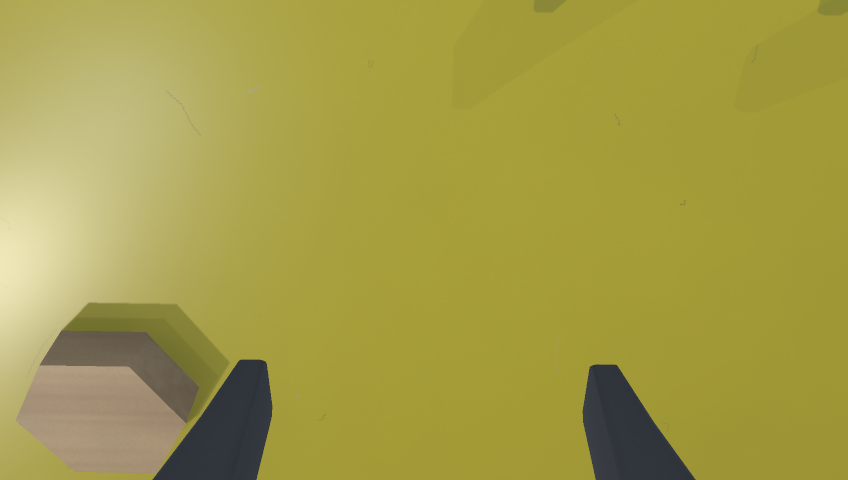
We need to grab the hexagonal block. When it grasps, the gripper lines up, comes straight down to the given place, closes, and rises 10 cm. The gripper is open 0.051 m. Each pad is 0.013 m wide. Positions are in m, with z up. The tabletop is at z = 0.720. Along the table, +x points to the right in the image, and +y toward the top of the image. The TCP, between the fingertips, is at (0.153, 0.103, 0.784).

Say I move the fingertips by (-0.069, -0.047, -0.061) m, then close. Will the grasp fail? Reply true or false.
true
